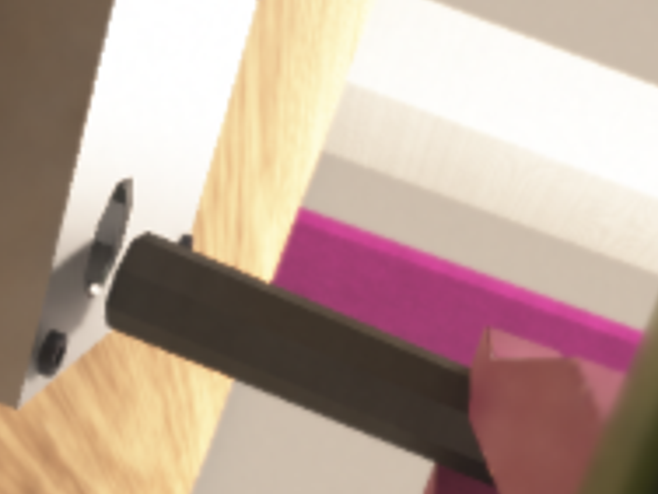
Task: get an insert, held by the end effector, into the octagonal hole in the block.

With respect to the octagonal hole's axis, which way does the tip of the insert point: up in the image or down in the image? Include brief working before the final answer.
Tip at (122, 276)
30 mm back along its center line: (344, 369)
If it were straight, that would be at (349, 357)
The difference has a component of 13.8 px down in the image
At about 7.86 px/mm, that's 13.8 / 7.86 = 1.8 mm
Its back end leans asin(1.8 / 30) = 3° that way, so its tip points up in the image
Answer: up

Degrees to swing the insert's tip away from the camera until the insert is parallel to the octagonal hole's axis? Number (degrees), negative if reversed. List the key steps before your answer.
If it were straight, the insert would be seen about 78° from end-on
It's seen about 81° from end-on
Its back end leans 81 - 78 = 3° away from the camera, so its tip points toward the camera
Answer: 3

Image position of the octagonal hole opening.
(109, 237)

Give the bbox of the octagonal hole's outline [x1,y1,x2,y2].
[87, 182, 130, 292]

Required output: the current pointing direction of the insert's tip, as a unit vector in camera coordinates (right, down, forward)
[-0.92, -0.38, -0.13]

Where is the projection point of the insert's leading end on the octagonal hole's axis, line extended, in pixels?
(129, 244)

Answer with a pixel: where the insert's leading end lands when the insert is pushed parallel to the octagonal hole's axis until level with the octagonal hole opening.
(103, 269)
